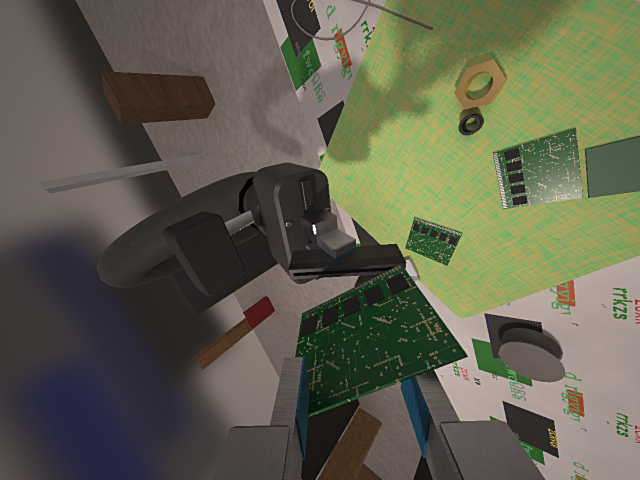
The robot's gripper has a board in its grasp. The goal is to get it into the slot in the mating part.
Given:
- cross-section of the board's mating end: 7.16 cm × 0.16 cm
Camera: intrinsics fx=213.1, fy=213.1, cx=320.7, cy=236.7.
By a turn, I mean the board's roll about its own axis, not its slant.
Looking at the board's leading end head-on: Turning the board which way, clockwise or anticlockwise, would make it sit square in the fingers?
anticlockwise
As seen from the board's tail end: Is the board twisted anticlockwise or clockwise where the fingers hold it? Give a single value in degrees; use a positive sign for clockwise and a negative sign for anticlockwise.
-27
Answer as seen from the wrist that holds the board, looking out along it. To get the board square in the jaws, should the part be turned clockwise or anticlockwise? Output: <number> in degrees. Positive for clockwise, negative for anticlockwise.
27
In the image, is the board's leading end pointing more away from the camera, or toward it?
away
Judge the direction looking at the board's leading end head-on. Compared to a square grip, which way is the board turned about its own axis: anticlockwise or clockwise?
clockwise
